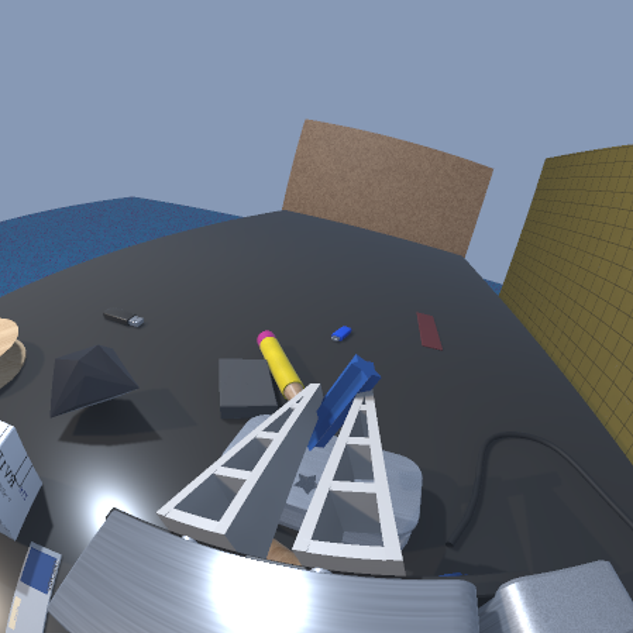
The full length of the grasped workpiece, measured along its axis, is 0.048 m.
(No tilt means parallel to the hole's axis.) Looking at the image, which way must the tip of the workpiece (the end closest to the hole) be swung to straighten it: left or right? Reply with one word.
right
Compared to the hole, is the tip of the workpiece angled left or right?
Left.
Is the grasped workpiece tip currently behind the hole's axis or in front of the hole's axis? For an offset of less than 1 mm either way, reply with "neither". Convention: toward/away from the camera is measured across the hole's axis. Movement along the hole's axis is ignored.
In front
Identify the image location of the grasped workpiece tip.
(310, 439)
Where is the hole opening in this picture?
(307, 483)
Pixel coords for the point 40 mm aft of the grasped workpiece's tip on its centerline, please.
(355, 381)
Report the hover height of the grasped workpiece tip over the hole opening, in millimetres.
35 mm
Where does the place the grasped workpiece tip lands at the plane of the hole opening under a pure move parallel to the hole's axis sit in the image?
(304, 486)
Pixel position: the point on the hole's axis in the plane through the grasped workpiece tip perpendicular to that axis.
(313, 436)
